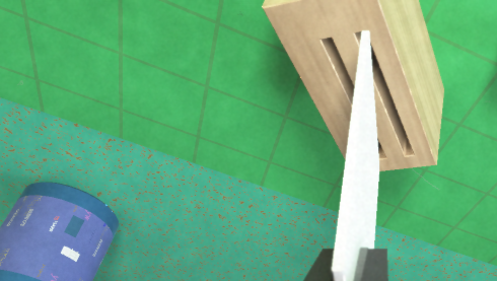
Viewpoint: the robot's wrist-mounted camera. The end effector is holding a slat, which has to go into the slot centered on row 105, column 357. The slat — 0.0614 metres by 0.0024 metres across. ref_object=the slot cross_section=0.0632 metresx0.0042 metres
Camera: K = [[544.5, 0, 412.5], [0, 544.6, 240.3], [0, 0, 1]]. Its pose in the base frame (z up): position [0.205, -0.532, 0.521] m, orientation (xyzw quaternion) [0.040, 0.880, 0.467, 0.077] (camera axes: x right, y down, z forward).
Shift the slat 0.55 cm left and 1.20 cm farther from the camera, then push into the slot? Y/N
No. Swing the slat's tail end 3.8 deg left and 5.8 deg farther from the camera, pivoting on its tip. Roll it 15.0 deg counterclockwise, as seen from its tail end. Then make that move, and push it straight in.
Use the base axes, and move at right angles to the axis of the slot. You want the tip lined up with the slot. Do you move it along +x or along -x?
+x
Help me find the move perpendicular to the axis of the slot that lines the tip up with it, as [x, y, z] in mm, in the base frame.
[9.6, 9.2, 0.0]
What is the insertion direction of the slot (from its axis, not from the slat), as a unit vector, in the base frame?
[0.00, 0.00, -1.00]
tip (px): (371, 106)
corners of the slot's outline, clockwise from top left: (320, 40), (331, 38), (386, 158), (377, 159)
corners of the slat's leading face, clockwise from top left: (362, 31), (369, 31), (379, 166), (373, 166)
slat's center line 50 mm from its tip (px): (362, 206)
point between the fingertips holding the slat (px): (357, 273)
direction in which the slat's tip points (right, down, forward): [0.01, -0.78, 0.62]
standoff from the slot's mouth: 1.11 cm
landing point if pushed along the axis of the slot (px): (375, 86)
